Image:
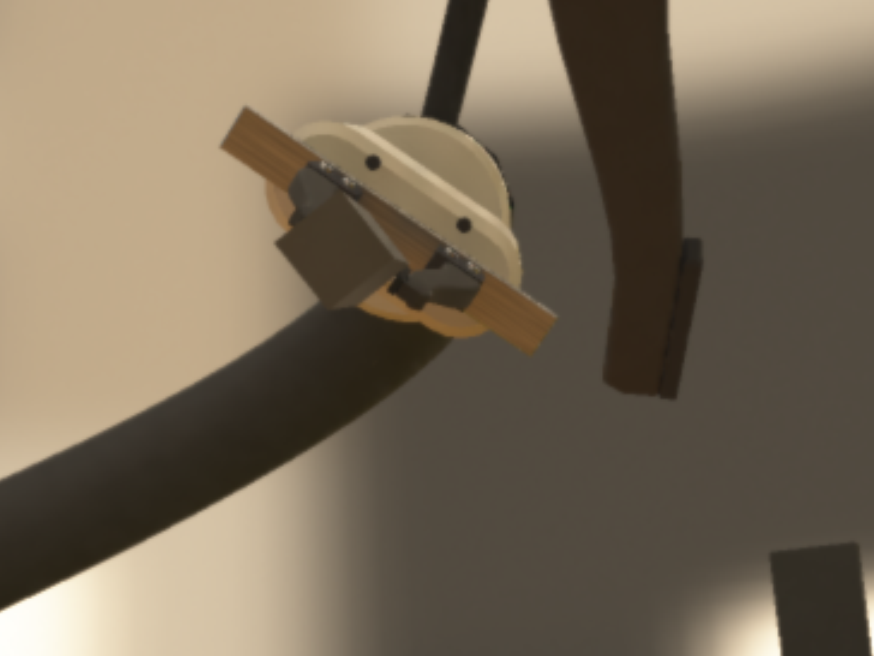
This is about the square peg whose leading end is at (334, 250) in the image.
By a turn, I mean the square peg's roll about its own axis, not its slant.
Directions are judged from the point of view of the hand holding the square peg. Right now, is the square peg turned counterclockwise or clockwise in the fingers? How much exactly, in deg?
Counterclockwise, 17.9°
